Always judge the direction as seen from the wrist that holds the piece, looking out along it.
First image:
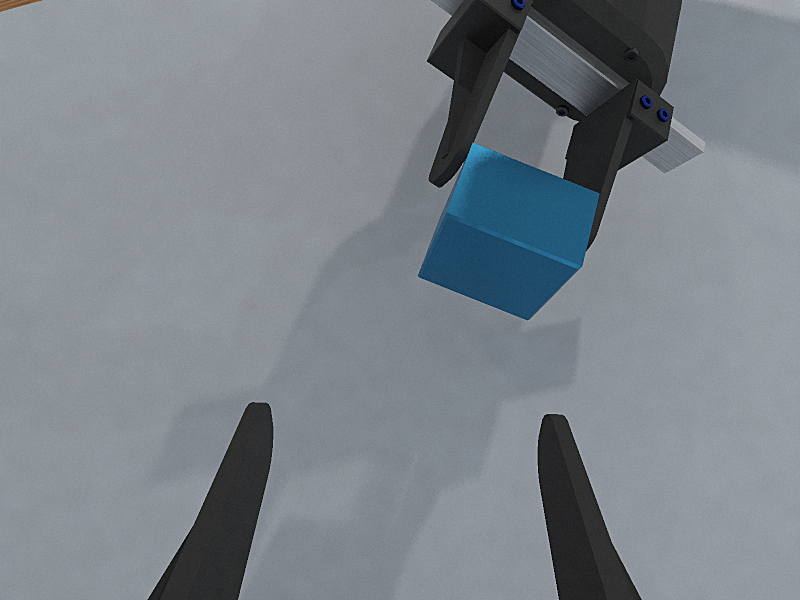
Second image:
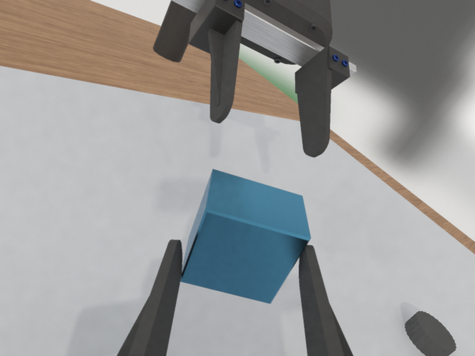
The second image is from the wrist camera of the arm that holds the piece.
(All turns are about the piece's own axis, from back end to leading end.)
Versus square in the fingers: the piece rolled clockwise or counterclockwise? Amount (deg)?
Clockwise, 17 deg
